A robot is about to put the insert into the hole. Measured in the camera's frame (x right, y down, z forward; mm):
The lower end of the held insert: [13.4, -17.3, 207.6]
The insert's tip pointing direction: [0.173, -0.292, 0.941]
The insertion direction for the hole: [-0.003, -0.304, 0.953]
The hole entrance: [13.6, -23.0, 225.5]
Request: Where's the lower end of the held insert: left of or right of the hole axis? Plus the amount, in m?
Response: Left, 0.0002 m

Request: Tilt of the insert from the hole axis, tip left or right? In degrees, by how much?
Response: Right, 10.1°

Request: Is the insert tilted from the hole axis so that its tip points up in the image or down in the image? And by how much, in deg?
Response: Down, 0.4°
